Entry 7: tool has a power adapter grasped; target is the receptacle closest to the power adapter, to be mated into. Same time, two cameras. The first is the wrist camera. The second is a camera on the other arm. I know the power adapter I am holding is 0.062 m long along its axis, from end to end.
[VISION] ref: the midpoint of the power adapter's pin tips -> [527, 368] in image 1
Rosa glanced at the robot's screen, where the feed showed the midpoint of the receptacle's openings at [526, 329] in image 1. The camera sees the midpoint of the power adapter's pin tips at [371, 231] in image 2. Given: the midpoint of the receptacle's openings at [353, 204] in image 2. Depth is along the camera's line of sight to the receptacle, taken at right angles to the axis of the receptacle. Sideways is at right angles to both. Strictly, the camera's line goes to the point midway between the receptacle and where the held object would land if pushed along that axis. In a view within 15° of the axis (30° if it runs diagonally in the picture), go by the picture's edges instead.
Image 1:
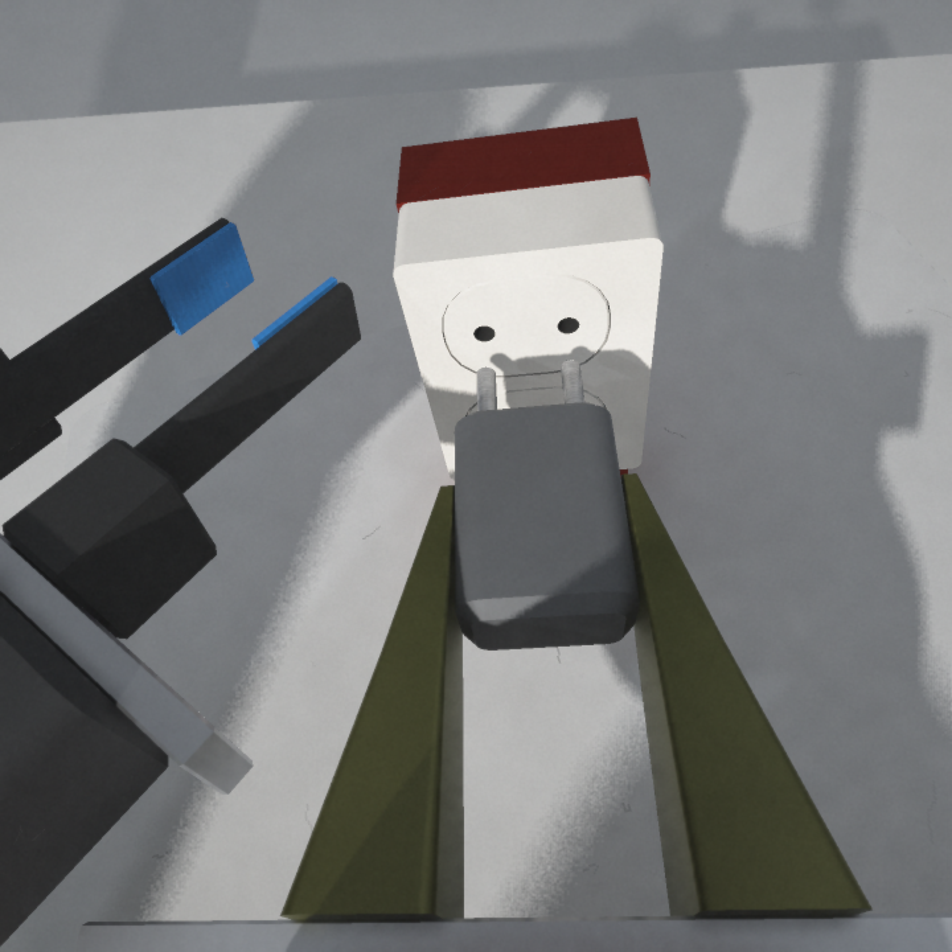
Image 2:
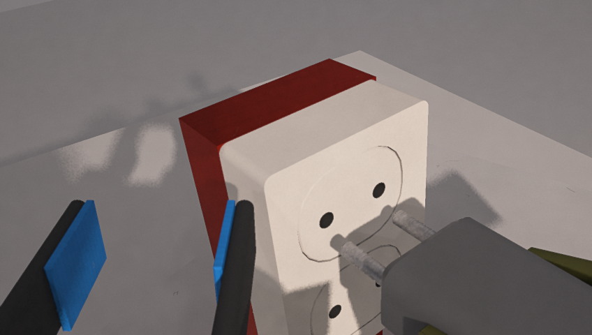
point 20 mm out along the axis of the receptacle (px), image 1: [530, 397]
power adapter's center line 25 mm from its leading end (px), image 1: [535, 460]
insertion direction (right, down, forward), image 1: [0.00, -0.82, 0.57]
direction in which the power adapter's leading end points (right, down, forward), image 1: [-0.02, -0.84, 0.54]
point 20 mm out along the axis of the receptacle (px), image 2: [407, 240]
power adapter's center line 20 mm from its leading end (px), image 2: [429, 271]
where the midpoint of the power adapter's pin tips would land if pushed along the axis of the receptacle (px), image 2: [353, 219]
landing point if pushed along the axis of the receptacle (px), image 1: [526, 345]
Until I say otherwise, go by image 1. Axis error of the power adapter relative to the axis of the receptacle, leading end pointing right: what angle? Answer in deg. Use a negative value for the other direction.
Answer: -1
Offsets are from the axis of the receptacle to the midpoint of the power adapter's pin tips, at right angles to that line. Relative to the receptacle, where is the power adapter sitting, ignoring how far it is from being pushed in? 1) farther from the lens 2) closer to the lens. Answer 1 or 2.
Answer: 1
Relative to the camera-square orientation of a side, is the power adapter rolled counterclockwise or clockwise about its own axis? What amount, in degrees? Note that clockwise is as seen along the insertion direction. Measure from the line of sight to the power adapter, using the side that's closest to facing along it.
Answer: 0°
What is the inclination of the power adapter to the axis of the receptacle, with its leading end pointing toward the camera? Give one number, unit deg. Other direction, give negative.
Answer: 2
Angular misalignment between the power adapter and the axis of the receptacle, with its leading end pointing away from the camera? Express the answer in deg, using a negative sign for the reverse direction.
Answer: -2
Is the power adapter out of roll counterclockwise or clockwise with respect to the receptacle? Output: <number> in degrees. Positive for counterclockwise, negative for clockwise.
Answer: -1
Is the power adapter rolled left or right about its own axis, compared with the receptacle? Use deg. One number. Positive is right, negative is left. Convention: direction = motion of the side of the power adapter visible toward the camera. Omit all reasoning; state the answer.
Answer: 1
